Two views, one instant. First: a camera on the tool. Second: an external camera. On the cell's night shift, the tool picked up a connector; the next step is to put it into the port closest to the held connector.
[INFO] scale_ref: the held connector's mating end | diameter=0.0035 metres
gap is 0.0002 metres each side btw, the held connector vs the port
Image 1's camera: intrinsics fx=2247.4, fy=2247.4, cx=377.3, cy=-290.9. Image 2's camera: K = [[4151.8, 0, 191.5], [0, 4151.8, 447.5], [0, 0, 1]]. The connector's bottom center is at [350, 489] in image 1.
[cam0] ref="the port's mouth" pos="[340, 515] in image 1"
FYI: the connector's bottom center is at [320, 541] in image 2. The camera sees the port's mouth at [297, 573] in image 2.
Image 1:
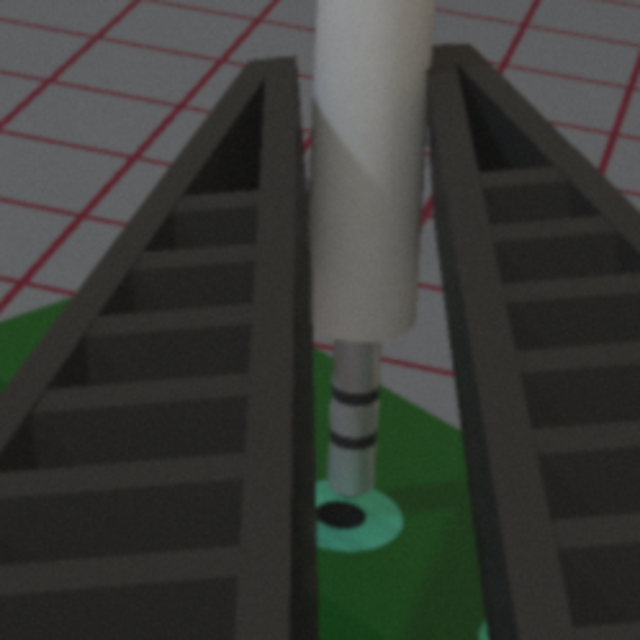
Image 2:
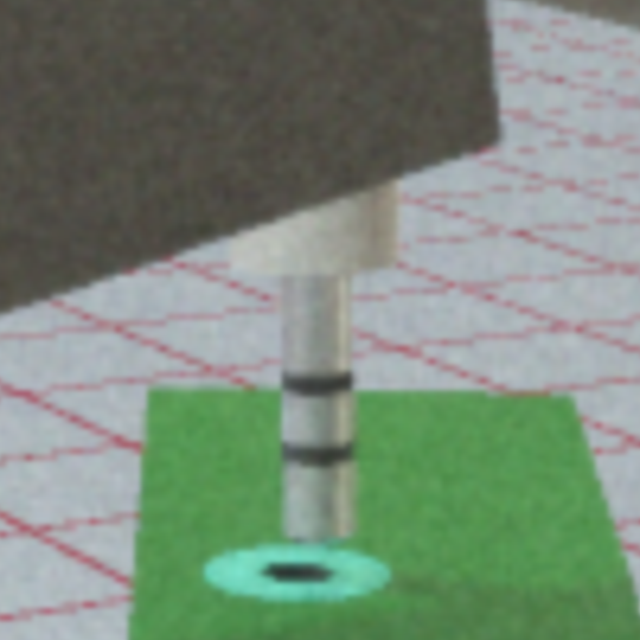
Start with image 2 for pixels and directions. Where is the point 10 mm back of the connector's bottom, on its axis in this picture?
[316, 342]
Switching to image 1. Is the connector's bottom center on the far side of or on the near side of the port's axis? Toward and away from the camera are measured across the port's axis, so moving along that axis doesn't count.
Far side
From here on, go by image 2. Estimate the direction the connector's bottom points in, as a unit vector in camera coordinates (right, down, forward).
[0.03, 0.98, 0.22]
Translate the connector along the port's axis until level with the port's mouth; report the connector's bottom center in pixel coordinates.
[320, 572]
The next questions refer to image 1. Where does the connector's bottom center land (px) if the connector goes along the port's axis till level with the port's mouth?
[348, 508]
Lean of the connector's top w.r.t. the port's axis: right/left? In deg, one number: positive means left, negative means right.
3.2
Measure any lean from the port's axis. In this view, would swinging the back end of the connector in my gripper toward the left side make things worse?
Yes
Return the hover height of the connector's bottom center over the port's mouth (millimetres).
1.6
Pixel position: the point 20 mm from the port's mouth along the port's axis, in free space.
[369, 264]
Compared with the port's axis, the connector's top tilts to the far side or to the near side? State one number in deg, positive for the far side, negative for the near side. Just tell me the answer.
-0.4
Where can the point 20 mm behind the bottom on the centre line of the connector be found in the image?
[363, 238]
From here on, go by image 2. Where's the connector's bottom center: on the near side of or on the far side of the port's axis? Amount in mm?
0.4 mm to the far side
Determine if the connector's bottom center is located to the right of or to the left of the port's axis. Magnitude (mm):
1.1 mm right
